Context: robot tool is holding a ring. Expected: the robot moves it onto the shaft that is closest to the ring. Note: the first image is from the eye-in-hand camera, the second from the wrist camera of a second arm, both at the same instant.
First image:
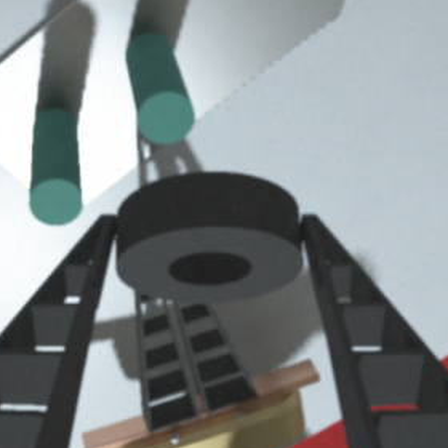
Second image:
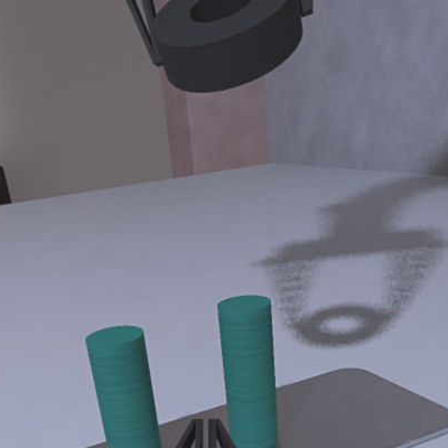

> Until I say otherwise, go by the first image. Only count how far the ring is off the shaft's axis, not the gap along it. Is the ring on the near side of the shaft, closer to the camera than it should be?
Yes
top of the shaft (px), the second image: x=243, y=303
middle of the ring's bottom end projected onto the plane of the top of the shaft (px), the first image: x=167, y=85
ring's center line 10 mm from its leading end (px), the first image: x=209, y=252
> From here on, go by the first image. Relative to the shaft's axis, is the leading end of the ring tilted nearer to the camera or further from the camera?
nearer
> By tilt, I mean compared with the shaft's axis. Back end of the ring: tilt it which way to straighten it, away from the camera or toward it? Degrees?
Toward the camera, 27°
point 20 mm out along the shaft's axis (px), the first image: x=173, y=145
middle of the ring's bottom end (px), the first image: x=207, y=216
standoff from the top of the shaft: 82 mm
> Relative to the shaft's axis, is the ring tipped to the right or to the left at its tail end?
left
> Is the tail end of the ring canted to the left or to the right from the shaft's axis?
left
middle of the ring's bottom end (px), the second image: x=232, y=51
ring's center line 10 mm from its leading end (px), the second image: x=225, y=19
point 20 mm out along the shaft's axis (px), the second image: x=239, y=249
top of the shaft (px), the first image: x=166, y=118
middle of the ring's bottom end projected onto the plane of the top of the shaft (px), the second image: x=250, y=293
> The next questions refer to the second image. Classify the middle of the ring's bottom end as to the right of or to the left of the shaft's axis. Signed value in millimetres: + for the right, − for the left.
3
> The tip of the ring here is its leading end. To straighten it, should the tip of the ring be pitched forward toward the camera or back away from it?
The tip should be pitched forward toward the camera.
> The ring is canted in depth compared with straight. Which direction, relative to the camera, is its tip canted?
Away from the camera
